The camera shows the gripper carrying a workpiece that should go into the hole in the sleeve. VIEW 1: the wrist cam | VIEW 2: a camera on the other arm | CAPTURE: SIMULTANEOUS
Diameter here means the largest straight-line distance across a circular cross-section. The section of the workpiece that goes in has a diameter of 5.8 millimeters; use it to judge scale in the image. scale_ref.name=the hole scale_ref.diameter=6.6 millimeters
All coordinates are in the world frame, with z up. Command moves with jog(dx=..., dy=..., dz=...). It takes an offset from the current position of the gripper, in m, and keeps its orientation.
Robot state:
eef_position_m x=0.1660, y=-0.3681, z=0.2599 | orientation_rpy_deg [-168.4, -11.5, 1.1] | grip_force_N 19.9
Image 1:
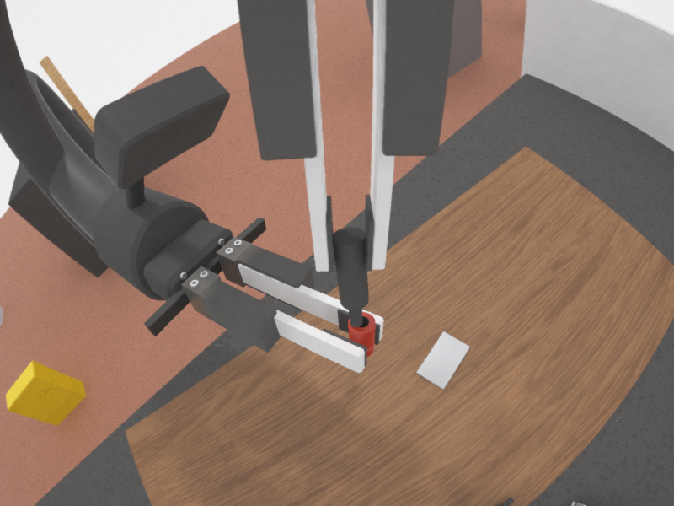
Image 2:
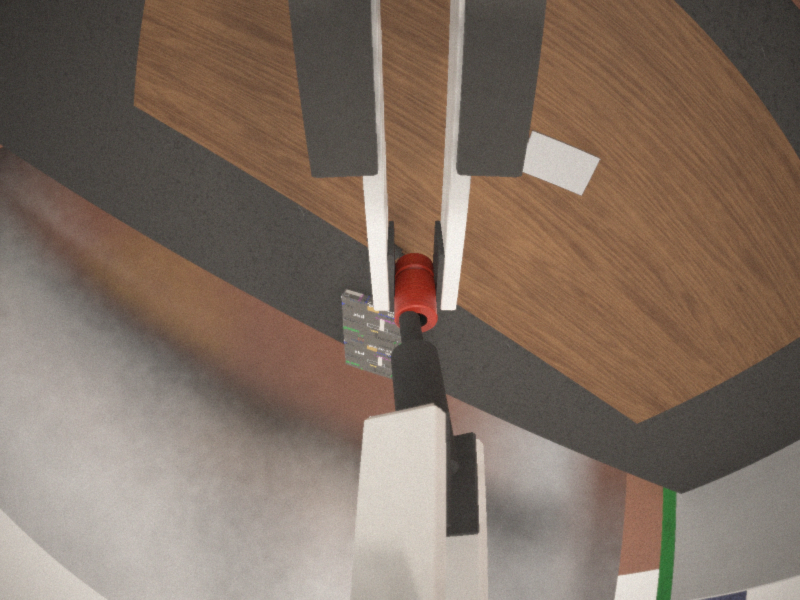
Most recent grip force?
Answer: 19.9 N
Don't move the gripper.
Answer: jog(dx=0.0000, dy=0.0000, dz=0.0000)
